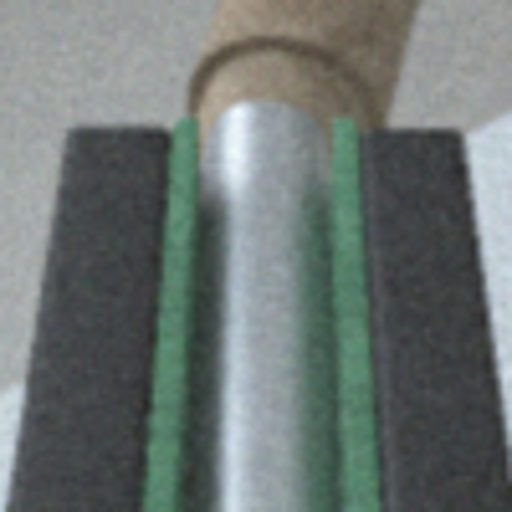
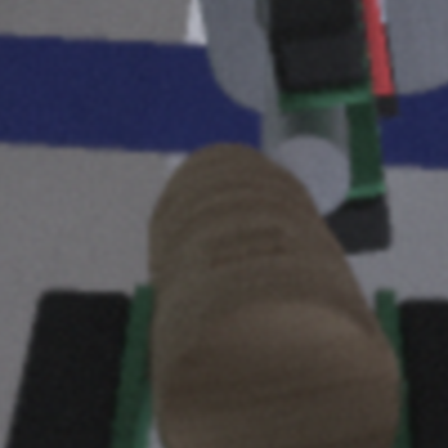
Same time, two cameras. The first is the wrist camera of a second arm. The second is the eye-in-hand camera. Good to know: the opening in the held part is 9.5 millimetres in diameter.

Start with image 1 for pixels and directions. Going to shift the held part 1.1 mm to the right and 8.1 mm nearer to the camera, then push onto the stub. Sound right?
Not yet. Tilt the held part's tail end 11° to the left and 7° further from the camera, pivoting on its leading end. Then make that move, and guide it straight on.
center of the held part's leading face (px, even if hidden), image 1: [249, 231]
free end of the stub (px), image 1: [265, 153]
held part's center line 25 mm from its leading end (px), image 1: [311, 28]
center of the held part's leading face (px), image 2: [226, 207]
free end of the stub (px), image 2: [305, 177]
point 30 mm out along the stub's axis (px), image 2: [309, 326]
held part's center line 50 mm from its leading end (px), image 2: [267, 364]
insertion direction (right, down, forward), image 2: [0.03, -0.44, 0.90]
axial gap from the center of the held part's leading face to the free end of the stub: 1.6 mm
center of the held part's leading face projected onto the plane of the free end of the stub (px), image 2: [227, 200]
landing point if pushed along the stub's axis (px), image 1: [249, 244]
